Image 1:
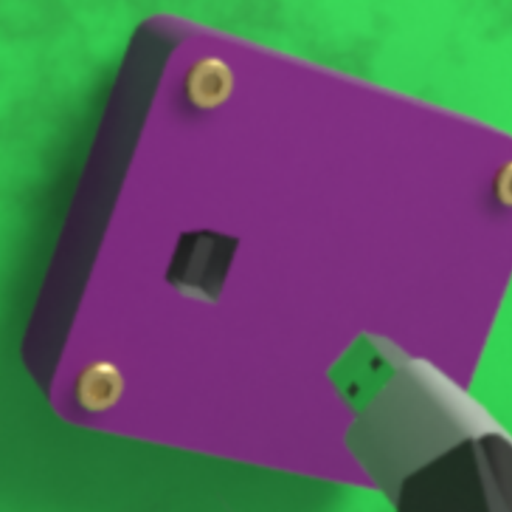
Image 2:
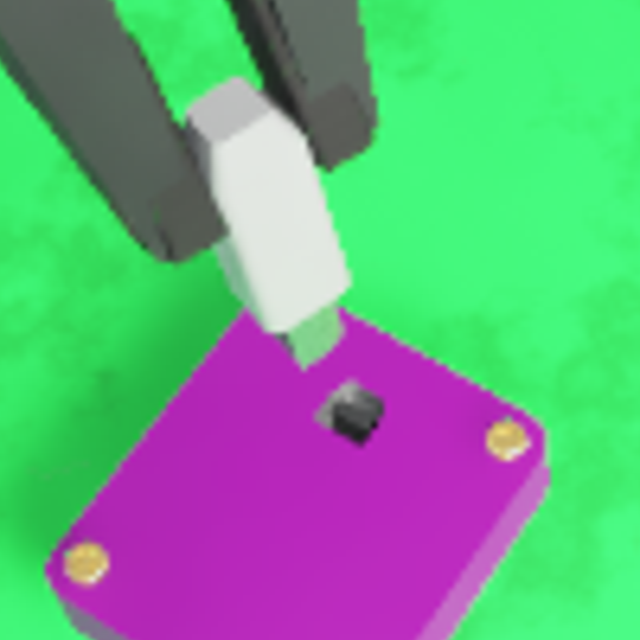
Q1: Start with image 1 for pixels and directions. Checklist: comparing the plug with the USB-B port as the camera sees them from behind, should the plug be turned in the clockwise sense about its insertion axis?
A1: No

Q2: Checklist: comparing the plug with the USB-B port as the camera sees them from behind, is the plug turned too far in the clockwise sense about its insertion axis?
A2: Yes

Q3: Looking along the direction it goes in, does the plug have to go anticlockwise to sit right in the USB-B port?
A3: Yes

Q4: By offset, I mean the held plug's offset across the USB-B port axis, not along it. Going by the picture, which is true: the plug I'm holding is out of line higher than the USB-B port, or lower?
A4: lower

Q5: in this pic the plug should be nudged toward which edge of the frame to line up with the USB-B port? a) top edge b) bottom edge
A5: a

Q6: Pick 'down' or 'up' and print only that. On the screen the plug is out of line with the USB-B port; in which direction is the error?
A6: down

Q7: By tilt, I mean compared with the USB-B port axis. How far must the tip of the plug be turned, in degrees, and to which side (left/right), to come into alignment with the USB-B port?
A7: 2 degrees, left

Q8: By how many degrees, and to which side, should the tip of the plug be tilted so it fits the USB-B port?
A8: 2° to the left

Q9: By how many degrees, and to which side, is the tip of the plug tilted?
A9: 2° to the right

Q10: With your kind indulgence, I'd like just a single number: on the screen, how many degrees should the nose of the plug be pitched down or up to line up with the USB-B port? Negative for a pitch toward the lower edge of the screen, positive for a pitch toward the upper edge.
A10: -6°

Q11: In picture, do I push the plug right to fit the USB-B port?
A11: No
